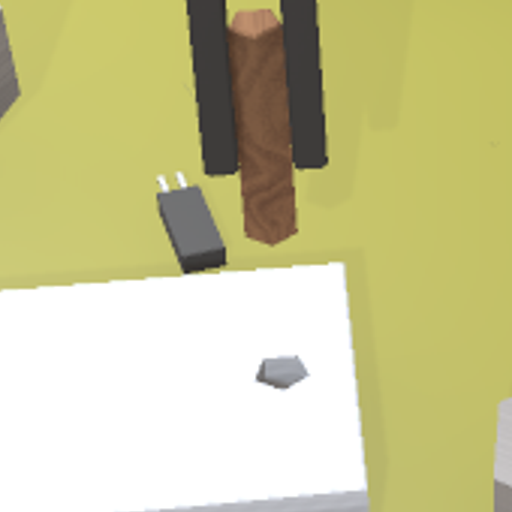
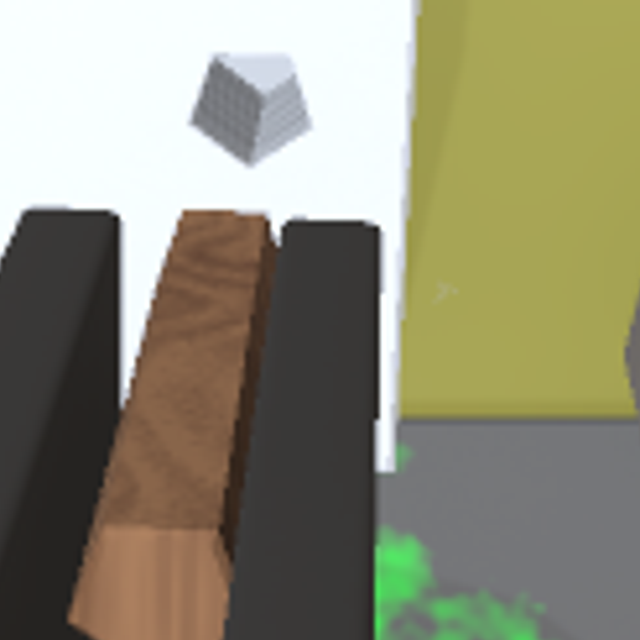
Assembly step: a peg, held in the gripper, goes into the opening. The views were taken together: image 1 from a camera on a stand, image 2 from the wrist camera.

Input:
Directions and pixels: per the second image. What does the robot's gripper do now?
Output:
It's lined up and straight, so slide it straight in.
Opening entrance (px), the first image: (281, 371)
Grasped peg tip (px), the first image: (271, 231)
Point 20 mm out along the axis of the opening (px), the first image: (273, 275)
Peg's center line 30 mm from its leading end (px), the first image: (258, 72)
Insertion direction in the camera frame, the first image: [-0.04, 0.81, 0.59]
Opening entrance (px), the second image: (251, 107)
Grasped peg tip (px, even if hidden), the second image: (224, 261)
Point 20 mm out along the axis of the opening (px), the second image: (231, 204)
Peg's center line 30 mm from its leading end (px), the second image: (178, 500)
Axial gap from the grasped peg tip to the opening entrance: 28.9 mm
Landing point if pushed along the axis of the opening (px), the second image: (254, 111)
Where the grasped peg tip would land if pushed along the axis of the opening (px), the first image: (283, 372)
